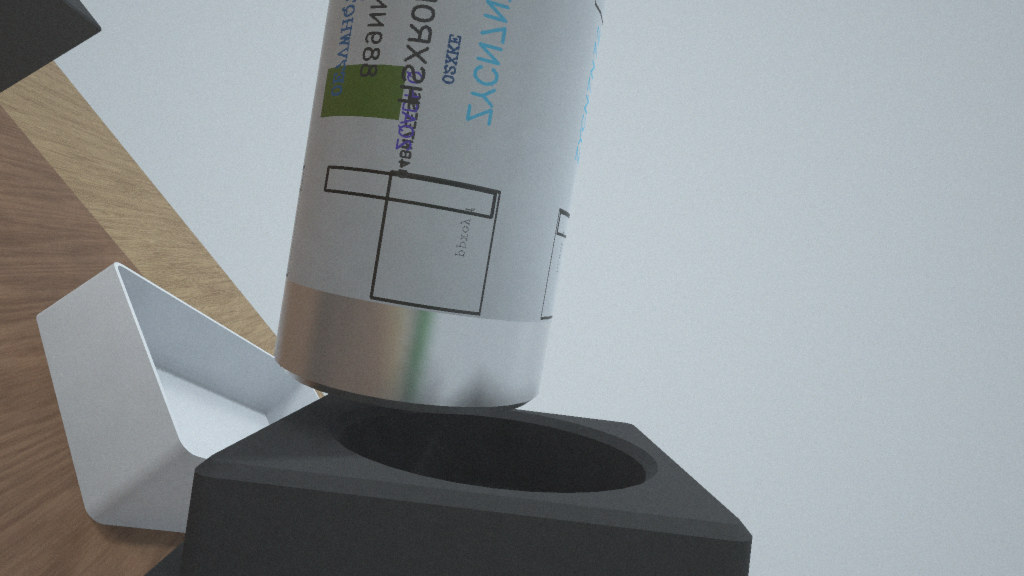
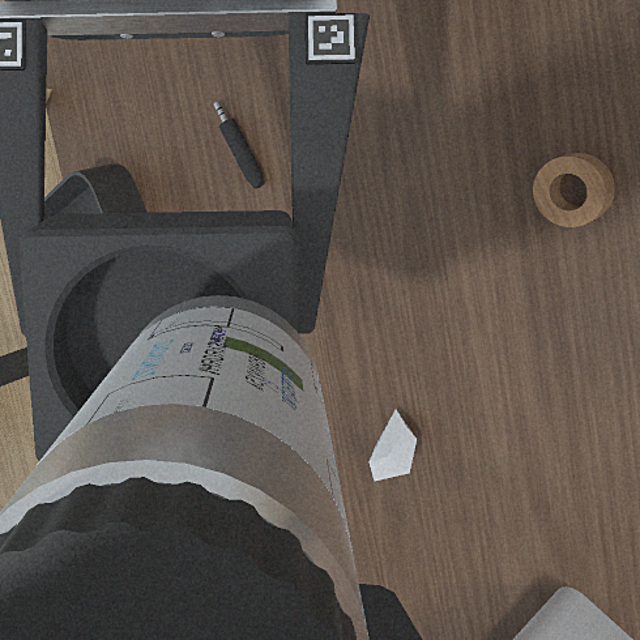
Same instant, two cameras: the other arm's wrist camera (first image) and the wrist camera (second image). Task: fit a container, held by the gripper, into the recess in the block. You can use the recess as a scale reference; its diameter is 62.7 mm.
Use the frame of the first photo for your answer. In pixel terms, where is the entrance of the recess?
[494, 437]
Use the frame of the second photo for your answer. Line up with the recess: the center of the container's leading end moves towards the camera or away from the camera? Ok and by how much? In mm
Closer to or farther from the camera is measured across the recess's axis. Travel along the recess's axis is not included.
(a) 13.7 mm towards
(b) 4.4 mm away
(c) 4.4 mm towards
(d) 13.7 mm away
c
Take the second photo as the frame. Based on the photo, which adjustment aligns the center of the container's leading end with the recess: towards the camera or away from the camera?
towards
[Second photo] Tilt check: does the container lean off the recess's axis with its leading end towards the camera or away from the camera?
away
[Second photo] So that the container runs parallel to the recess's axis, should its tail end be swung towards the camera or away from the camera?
away
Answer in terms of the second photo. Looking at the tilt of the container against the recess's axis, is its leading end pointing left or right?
right
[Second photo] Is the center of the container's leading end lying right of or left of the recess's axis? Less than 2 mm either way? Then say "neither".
right
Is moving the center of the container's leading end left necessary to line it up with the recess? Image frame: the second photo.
yes
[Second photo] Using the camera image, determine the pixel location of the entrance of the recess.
[154, 352]
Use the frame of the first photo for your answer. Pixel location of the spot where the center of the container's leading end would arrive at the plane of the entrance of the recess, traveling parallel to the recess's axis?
[405, 416]
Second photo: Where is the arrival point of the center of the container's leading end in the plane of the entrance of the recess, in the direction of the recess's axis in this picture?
[221, 380]
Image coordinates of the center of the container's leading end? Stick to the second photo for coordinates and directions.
[220, 391]
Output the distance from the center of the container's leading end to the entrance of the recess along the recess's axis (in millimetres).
9.1
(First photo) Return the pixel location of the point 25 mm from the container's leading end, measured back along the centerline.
[428, 267]
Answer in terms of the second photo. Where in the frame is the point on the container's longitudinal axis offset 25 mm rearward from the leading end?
[213, 421]
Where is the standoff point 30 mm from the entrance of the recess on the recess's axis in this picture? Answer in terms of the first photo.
[512, 295]
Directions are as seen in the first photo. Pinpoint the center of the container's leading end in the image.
[410, 376]
